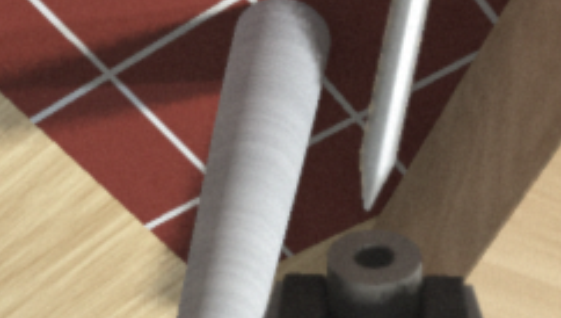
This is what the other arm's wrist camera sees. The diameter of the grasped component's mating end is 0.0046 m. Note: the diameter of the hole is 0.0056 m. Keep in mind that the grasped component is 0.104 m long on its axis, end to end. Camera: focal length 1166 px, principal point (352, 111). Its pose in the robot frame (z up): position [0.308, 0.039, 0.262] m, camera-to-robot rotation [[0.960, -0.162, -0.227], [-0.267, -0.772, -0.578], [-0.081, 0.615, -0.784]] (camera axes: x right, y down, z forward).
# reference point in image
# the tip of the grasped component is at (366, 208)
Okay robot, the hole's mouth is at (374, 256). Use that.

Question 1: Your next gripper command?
Swing the grasped component's back end 11 deg to the left and 16 deg toward the viewer, pivoting on its leading end. Move the grasped component 1.0 mm to the right and 3.9 mm toward the viewer. Then push it straight in.
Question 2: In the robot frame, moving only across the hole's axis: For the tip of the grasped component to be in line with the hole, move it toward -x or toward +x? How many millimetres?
+x, 1.4 mm
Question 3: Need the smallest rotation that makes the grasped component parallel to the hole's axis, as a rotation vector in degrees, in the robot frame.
[17, -3, 10]
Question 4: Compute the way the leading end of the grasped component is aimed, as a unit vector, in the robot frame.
[-0.39, -0.81, 0.44]
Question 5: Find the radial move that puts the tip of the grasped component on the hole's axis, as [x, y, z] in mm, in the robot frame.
[1.4, 0.3, 3.7]
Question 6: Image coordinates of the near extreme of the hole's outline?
(374, 269)
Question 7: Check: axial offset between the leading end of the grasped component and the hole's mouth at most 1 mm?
No
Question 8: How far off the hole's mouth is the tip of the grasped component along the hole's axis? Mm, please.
4.8 mm
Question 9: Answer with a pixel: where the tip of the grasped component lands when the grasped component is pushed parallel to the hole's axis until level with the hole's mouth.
(366, 239)
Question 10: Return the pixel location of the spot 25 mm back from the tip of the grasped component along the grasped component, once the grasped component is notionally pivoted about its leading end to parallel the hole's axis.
(367, 35)
